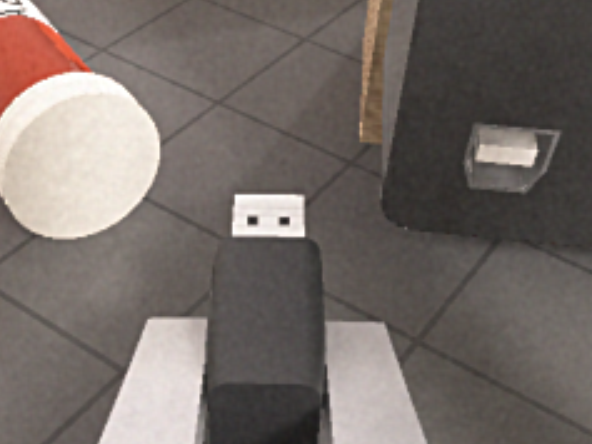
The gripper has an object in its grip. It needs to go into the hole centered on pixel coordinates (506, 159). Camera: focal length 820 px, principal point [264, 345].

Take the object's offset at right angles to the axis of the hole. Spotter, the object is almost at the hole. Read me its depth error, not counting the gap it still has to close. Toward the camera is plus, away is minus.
-6.4 mm

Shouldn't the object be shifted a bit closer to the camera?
Yes

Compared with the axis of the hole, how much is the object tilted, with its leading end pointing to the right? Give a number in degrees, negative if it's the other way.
-5

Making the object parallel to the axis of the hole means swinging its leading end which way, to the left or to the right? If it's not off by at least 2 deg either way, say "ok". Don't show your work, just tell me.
Right

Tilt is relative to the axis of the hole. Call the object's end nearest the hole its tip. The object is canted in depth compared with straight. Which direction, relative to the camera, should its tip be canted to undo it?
Toward the camera

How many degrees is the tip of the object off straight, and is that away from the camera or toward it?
6°, away from the camera
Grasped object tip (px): [268, 219]
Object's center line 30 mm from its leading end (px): [264, 400]
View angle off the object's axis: 34 deg
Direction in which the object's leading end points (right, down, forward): [0.02, -0.68, 0.73]
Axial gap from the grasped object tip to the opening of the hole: 2.2 mm
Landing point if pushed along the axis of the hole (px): [270, 207]
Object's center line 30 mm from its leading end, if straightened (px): [238, 421]
